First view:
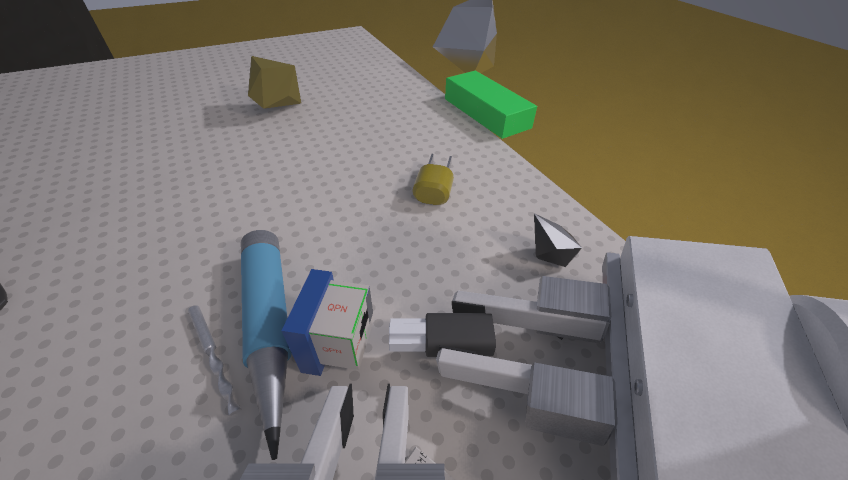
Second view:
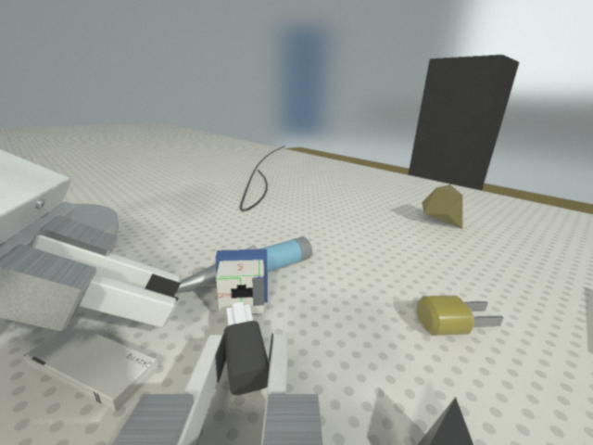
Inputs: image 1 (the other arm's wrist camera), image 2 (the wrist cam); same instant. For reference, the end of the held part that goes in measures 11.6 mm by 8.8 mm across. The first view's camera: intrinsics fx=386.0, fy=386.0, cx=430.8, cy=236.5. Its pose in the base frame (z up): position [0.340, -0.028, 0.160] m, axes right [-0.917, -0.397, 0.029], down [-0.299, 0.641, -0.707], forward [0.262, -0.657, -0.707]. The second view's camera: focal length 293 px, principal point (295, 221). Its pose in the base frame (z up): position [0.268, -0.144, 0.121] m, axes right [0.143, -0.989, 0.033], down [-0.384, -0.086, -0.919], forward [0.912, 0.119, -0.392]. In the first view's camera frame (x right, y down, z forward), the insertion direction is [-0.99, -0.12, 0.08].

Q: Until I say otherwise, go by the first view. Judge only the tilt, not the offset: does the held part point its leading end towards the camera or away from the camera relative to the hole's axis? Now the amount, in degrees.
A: towards, 5°
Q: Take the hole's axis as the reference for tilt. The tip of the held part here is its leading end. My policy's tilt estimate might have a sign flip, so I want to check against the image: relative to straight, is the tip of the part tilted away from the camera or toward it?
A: The tip is tilted toward the camera.
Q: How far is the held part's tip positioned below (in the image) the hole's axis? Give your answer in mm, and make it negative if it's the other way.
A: 2.8
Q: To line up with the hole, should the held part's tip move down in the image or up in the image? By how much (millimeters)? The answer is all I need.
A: up, 2.8 mm
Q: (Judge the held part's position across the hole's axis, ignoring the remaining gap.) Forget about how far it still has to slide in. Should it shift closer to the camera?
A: Yes
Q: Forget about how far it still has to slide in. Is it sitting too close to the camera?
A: No
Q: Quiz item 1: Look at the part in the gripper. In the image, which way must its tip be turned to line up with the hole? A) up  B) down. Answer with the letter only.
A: A
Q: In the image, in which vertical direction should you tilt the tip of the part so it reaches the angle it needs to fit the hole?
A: Up
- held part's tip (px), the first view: (389, 334)
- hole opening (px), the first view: (364, 324)
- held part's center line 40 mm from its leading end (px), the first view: (485, 334)
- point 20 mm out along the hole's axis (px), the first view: (411, 331)
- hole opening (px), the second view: (241, 292)
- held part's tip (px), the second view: (238, 311)
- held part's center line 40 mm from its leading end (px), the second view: (249, 376)
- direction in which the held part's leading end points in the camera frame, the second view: [-0.28, -0.38, 0.88]
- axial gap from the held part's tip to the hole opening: 11.0 mm
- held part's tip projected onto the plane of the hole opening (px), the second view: (239, 297)
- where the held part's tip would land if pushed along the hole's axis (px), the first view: (363, 331)
